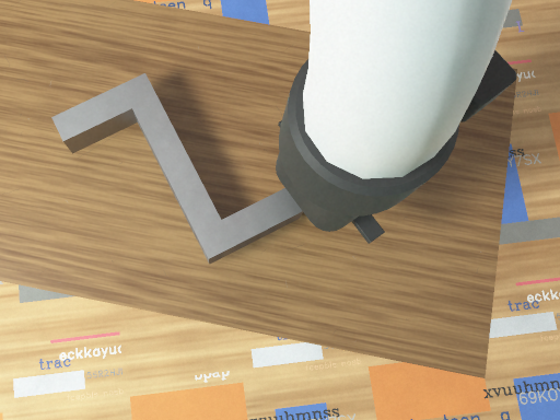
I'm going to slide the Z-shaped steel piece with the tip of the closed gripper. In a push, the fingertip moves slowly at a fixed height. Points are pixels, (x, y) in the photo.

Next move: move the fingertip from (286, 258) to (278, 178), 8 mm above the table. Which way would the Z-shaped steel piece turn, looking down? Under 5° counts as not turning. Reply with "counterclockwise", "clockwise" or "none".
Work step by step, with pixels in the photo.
In the photo, it goes mostly up.
The center of mass is at (177, 168).
The push's line passes right of the center of mass.
Pushing up, right of the center of mass, turns it counterclockwise.
Answer: counterclockwise
